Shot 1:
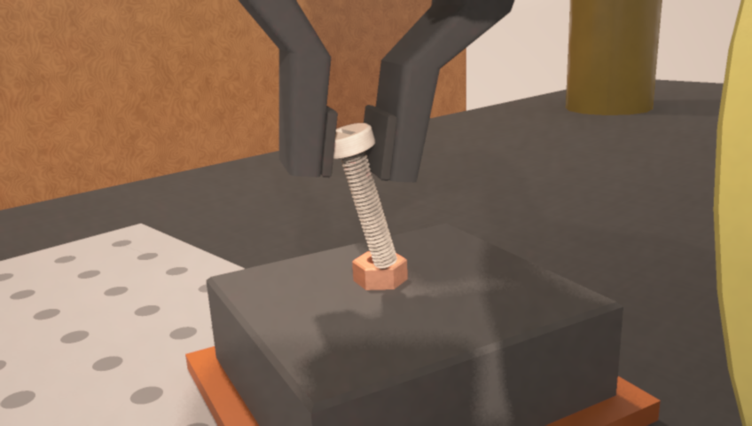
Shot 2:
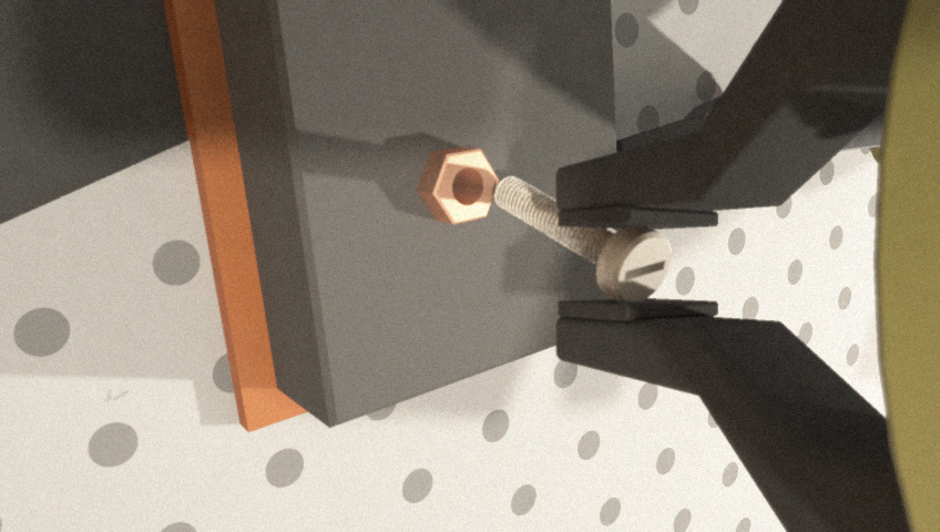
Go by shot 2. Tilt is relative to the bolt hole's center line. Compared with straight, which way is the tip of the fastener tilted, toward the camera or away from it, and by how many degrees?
Toward the camera, 2°
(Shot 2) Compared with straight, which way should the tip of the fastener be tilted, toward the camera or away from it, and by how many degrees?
Away from the camera, 2°
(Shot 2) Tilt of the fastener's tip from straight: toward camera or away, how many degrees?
Toward, 2°
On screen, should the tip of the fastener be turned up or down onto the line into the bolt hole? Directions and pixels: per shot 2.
down
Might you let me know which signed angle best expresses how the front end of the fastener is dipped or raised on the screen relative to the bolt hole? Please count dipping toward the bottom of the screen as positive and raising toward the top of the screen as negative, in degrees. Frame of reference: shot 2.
-14°
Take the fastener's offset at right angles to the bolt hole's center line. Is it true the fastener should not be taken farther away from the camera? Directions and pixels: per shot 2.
Yes
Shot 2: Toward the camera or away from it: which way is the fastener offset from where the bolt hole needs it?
Away
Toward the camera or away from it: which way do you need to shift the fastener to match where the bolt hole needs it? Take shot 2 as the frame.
Toward
